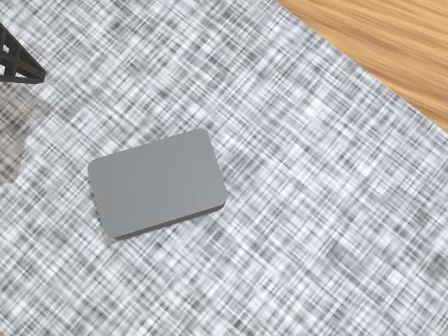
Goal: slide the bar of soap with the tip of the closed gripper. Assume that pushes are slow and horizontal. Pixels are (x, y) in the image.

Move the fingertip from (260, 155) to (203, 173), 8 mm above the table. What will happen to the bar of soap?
It slides along with almost no turn.
